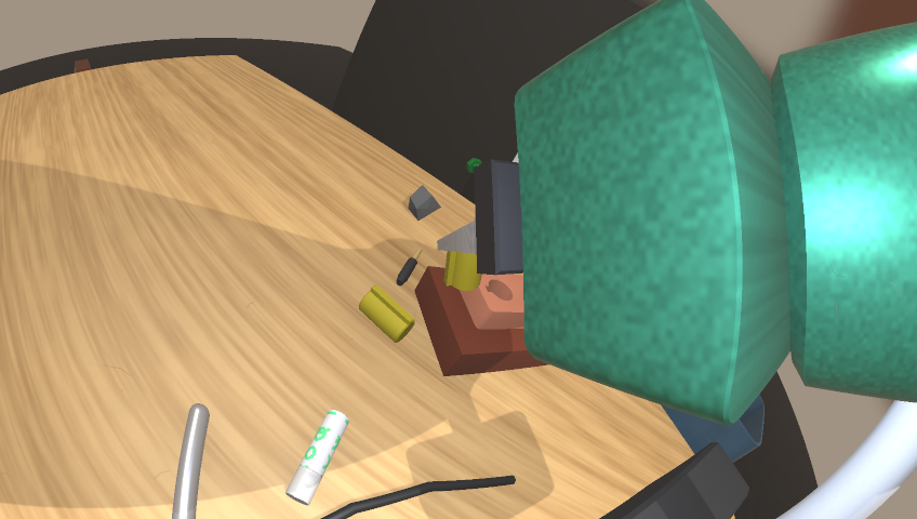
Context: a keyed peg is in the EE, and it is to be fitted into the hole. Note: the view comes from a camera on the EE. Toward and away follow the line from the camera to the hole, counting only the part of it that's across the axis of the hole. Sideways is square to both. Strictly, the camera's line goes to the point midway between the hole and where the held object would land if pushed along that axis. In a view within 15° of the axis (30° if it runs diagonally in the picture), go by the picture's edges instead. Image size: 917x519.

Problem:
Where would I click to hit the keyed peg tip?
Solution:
(464, 280)

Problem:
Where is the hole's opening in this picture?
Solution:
(501, 289)

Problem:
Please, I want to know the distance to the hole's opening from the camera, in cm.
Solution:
20.5 cm

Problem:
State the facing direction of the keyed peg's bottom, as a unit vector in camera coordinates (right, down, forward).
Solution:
[-0.11, 0.76, 0.64]

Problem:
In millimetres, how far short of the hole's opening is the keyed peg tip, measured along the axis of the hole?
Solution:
6.6 mm

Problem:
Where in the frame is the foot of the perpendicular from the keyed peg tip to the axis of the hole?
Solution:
(507, 282)

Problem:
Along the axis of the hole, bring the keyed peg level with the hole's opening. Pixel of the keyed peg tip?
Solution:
(459, 289)

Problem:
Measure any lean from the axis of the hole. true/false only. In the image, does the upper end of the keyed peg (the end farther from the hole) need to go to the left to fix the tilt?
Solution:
false

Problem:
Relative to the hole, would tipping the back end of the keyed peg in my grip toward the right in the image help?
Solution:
Yes

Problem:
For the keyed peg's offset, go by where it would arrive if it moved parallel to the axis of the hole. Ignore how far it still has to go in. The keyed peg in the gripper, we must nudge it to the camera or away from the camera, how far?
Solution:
Away from the camera, 24.3 mm.

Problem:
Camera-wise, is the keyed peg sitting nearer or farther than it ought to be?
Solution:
nearer

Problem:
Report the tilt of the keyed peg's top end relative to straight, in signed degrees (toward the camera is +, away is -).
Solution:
+11°
